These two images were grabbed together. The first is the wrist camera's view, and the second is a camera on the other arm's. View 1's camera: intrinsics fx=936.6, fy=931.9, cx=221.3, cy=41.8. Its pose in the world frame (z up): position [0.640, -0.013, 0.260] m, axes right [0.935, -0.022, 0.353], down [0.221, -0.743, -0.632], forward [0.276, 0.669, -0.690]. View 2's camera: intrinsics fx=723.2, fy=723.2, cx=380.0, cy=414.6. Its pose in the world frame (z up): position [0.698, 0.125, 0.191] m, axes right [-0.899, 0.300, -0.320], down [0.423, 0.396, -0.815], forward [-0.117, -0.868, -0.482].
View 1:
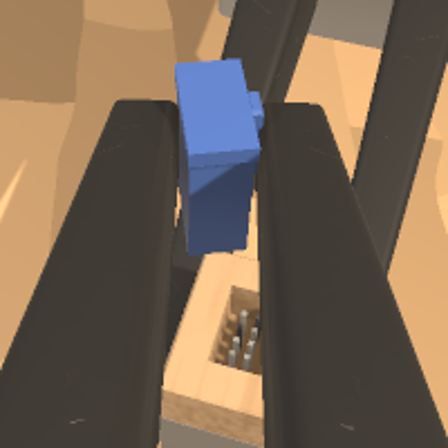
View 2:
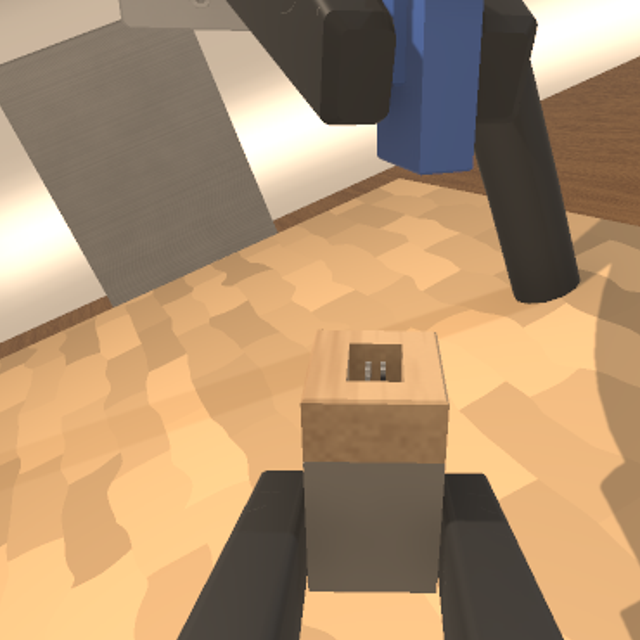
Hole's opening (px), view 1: (246, 328)
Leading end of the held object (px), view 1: (210, 213)
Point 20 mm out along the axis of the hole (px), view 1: (253, 241)
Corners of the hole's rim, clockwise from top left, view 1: (231, 285), (282, 298), (261, 376), (207, 360)
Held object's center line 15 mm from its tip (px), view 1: (214, 127)
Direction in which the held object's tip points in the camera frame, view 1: [-0.03, 0.73, 0.69]
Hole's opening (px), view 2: (375, 361)
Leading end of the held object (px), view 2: (422, 164)
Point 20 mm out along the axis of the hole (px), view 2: (377, 203)
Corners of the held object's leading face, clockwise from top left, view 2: (376, 158), (425, 155), (472, 171), (419, 175)
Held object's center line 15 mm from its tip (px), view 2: (427, 13)
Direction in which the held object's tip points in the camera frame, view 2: [-0.01, 0.87, 0.49]
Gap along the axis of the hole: 24 mm
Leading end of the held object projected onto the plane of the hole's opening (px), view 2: (414, 360)
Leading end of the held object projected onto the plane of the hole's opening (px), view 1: (207, 323)
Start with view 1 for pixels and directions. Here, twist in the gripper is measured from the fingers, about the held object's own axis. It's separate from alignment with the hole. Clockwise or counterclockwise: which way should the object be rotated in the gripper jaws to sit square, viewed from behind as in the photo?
Clockwise
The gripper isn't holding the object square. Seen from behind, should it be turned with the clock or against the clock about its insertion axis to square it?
It should be turned with the clock.
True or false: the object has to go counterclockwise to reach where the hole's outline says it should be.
False.
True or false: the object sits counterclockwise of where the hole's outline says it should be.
True.
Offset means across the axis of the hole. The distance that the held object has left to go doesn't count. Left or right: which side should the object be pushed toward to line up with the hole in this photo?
right
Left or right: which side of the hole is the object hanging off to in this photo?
left
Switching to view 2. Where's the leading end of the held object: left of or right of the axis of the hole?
Right
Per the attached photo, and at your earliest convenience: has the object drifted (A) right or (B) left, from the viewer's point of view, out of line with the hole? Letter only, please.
A
